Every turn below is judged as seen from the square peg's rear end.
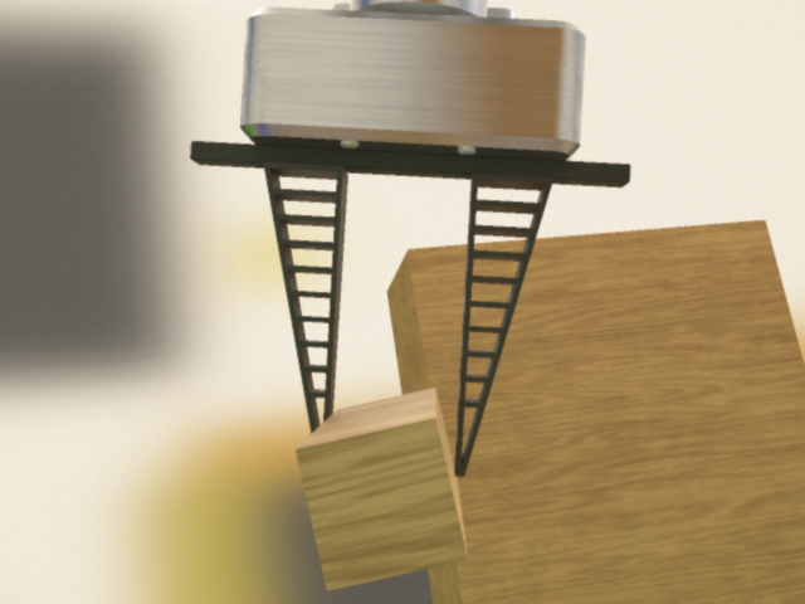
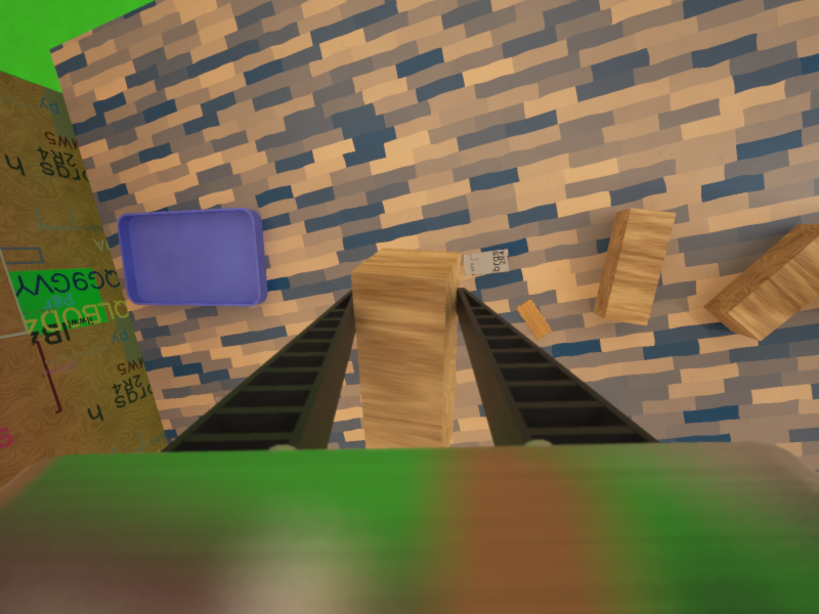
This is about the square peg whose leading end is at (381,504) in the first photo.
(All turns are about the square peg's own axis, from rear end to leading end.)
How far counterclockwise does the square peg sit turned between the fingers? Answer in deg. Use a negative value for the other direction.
-16
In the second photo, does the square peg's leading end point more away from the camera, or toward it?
Away
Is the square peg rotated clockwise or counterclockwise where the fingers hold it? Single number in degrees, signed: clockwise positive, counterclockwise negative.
16
